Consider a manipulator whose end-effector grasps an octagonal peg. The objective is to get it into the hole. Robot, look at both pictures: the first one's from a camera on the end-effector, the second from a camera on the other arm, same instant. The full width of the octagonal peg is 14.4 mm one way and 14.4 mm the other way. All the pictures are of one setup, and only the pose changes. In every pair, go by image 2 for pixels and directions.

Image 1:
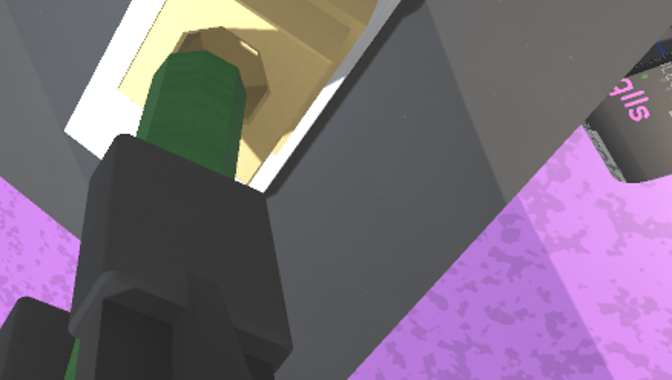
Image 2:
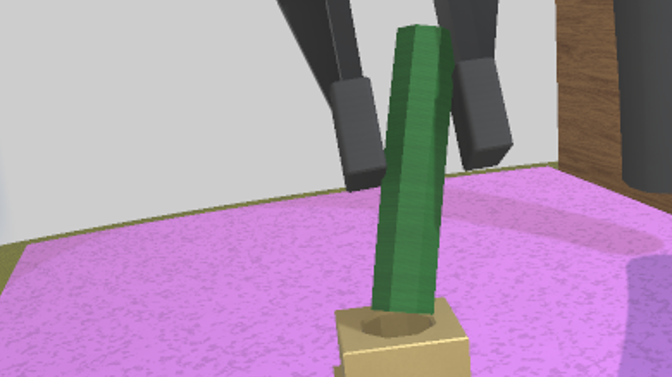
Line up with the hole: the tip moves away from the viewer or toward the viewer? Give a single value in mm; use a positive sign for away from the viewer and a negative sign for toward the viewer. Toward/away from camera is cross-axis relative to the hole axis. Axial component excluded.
+1.4
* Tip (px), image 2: (401, 312)

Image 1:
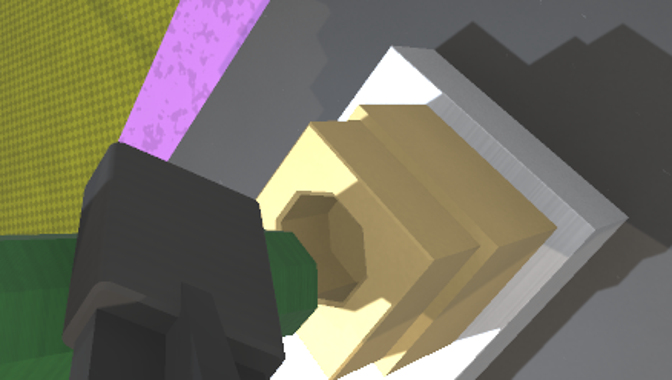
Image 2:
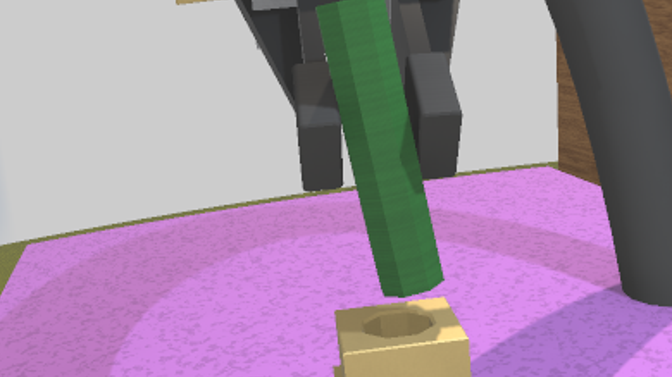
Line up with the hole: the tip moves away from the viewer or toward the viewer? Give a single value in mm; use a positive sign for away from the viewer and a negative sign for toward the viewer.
-1.7
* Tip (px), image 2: (412, 284)

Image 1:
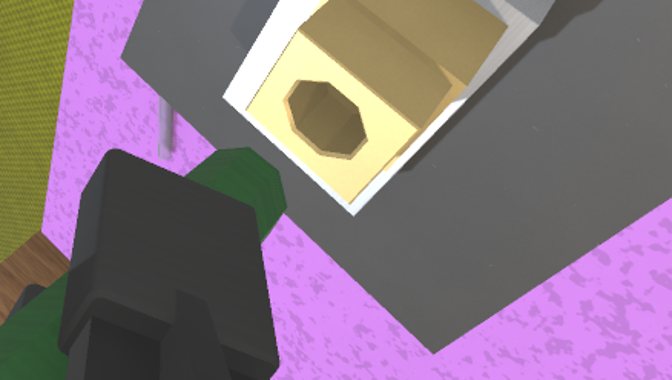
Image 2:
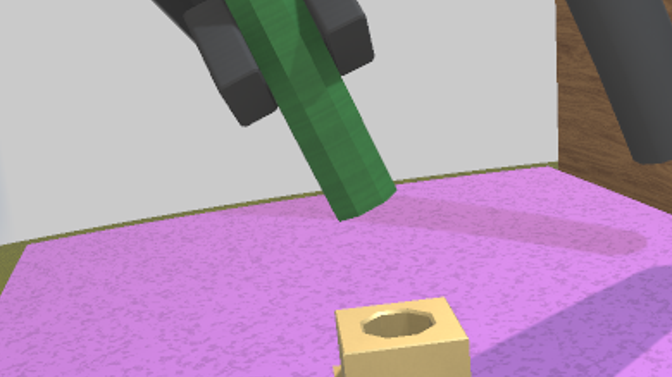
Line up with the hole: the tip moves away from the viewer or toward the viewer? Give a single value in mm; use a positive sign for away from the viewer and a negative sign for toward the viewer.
+2.1
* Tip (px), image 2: (366, 203)

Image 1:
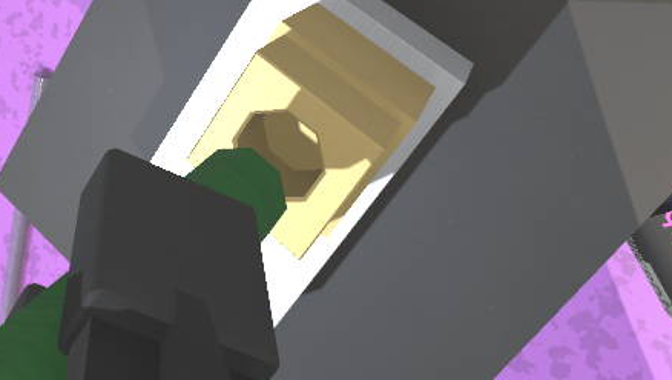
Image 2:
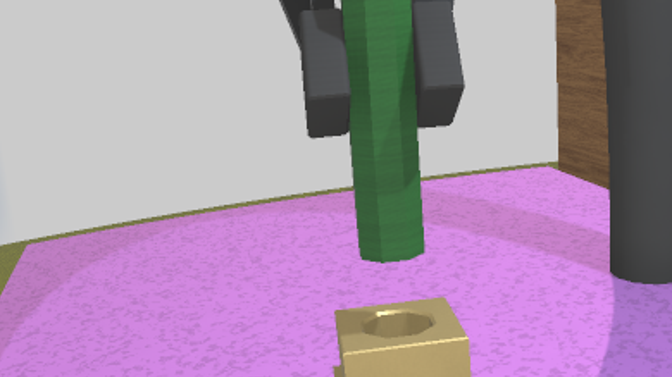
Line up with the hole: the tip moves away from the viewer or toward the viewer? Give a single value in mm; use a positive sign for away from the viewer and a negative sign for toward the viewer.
0.0
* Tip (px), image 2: (391, 252)

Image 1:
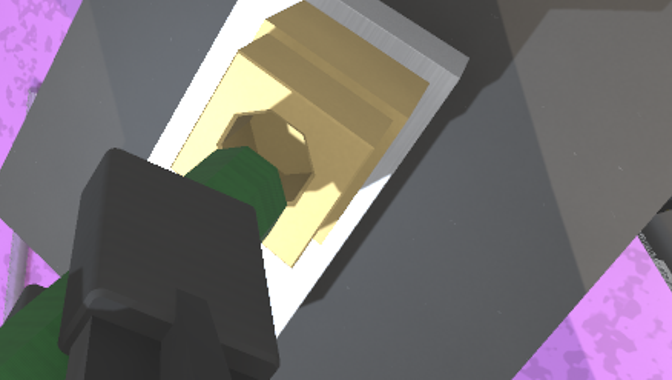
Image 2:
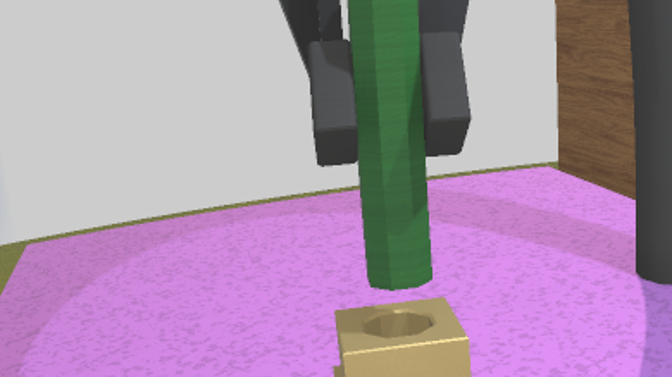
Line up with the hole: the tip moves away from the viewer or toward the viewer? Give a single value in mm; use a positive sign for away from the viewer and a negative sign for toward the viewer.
-1.0
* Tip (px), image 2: (399, 279)

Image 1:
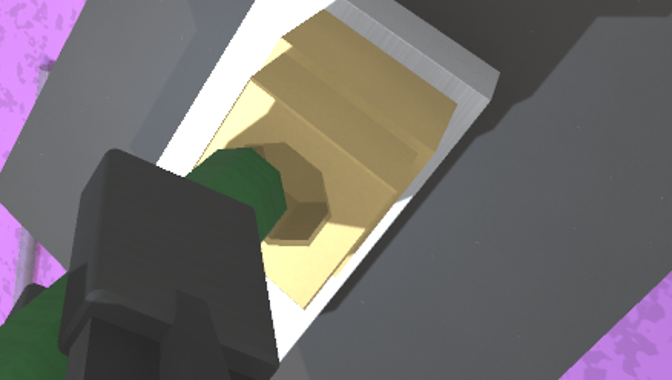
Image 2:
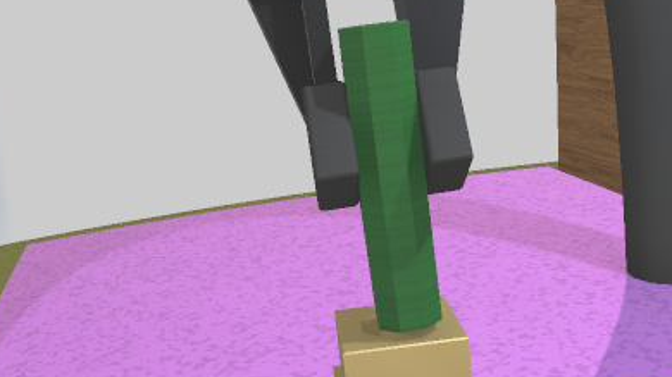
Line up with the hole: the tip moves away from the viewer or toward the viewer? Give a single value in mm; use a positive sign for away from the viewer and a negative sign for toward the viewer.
+4.3
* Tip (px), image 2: (409, 319)
